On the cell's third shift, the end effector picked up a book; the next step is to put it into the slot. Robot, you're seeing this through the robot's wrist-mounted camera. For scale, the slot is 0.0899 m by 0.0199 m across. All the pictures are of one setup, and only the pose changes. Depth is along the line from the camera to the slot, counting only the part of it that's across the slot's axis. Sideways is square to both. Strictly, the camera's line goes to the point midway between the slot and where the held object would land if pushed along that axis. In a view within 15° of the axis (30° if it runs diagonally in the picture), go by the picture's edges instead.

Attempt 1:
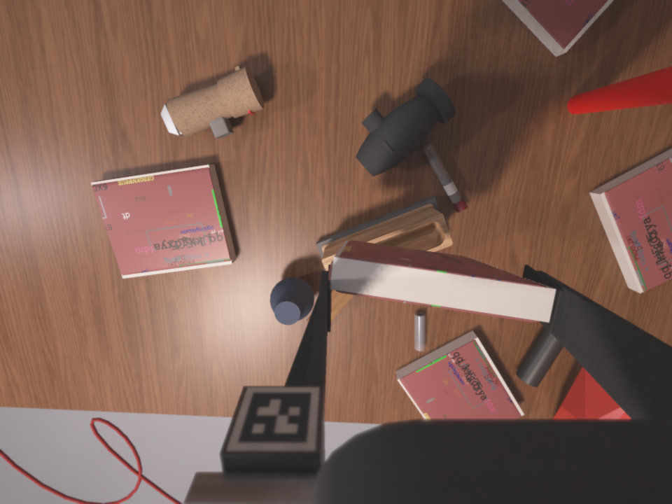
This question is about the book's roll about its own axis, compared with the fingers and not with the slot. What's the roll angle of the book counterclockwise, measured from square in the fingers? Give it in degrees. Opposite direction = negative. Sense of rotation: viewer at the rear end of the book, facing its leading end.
-8
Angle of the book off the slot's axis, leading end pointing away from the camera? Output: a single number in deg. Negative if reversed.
11
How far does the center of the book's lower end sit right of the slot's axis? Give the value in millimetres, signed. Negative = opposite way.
10
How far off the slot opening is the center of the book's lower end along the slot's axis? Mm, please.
30 mm

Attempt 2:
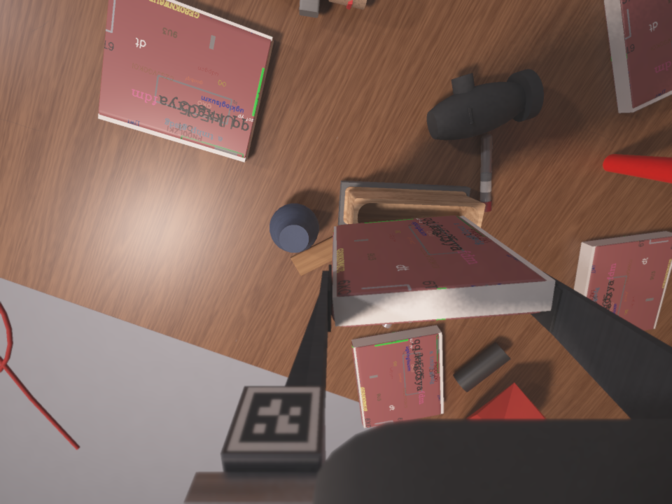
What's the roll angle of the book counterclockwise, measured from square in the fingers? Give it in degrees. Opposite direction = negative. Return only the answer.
5
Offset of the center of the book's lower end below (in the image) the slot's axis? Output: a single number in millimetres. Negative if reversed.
2
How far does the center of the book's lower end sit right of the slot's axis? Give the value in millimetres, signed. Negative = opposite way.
-22
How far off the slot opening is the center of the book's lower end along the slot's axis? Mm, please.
23 mm

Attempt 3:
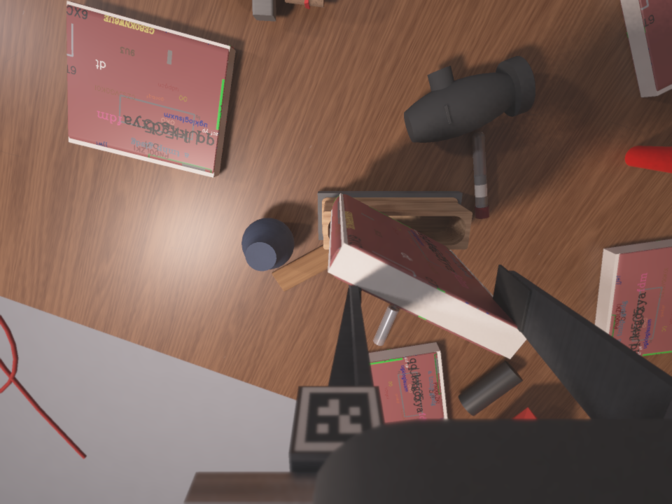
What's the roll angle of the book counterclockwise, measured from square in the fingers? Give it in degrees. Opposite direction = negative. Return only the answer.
-27
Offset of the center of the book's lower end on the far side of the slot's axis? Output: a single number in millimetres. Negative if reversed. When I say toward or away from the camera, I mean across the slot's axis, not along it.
-2
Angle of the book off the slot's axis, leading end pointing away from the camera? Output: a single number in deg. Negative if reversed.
0
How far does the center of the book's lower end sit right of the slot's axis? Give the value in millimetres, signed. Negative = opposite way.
-3
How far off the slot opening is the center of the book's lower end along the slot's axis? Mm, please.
0 mm

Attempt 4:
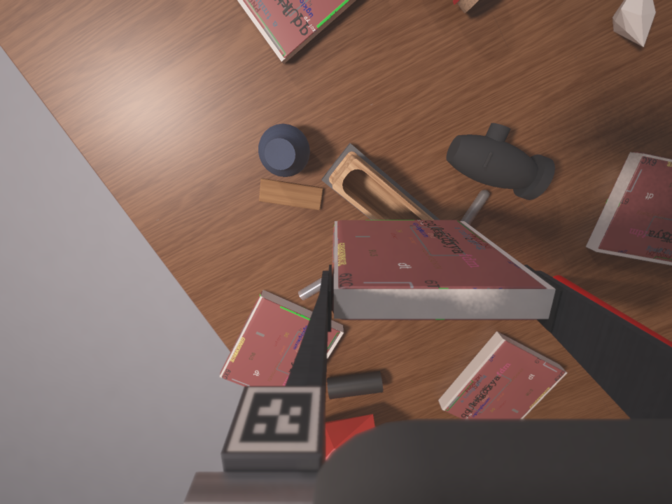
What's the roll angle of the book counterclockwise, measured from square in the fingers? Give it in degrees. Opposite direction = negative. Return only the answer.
0
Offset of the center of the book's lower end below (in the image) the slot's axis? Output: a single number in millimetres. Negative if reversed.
3
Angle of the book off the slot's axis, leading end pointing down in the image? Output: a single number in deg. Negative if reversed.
1
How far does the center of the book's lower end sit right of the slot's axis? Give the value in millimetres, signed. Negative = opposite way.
-3
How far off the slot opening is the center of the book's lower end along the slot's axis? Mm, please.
29 mm

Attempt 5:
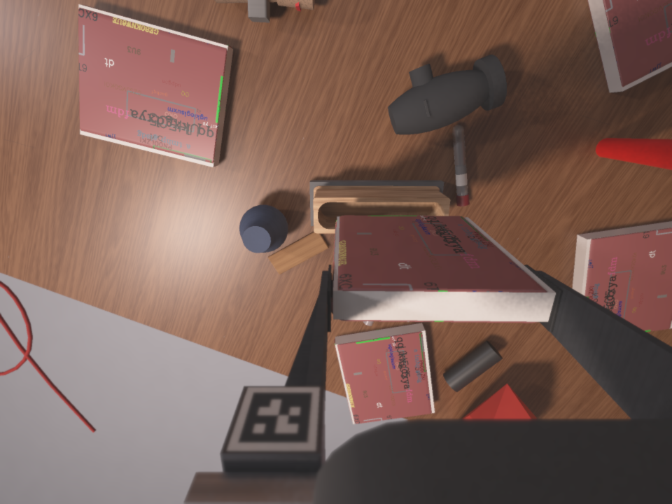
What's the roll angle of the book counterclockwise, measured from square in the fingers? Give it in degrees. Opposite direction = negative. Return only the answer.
0
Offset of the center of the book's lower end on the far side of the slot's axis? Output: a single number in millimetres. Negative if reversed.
6
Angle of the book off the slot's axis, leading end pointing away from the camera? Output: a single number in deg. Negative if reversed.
-1
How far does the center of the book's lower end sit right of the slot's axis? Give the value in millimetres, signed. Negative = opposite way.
8
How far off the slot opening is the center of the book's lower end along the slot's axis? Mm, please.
Hard to tell from this far: probably 3 to 29 mm. A closer look would help.

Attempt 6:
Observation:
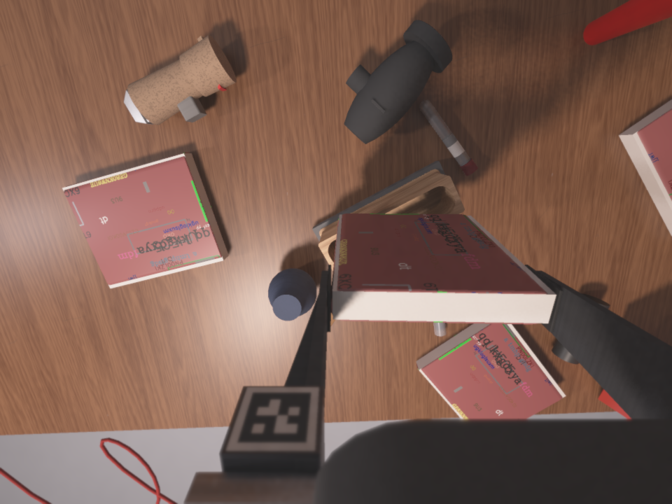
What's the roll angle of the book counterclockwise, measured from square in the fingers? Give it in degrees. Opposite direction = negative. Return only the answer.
0
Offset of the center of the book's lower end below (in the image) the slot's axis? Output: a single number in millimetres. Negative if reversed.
-3
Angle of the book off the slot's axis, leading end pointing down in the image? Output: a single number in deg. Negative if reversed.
-6
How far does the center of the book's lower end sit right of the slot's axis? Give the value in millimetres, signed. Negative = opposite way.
8
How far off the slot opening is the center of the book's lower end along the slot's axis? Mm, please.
Hard to tell when looking along the axis: probably 0 to 10 mm. A side view would settle it.

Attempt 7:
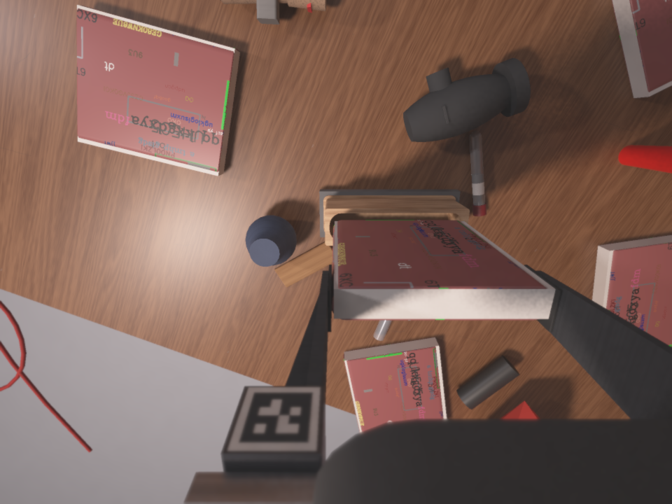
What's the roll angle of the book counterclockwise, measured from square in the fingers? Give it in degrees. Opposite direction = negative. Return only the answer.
0
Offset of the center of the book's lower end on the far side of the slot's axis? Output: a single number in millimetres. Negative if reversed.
0
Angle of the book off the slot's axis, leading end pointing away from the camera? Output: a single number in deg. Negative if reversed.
0
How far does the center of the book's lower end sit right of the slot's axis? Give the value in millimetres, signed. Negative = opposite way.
0
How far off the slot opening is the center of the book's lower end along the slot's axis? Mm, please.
8 mm

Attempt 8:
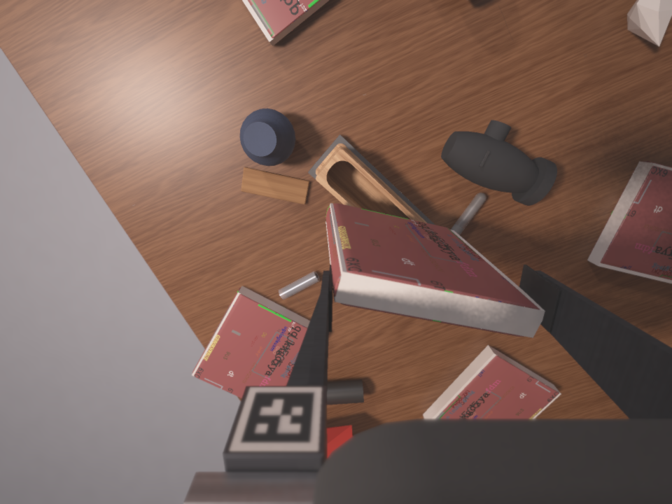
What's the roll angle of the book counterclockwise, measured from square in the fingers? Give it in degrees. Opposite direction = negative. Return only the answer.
-14
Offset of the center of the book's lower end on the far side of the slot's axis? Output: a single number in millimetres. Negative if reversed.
8
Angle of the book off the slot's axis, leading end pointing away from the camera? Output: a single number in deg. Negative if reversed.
-4
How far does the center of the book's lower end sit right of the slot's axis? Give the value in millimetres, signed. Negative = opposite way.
1
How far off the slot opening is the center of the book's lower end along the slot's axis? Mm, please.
Hard to tell from this far: probably 0 to 19 mm. A closer look would help.
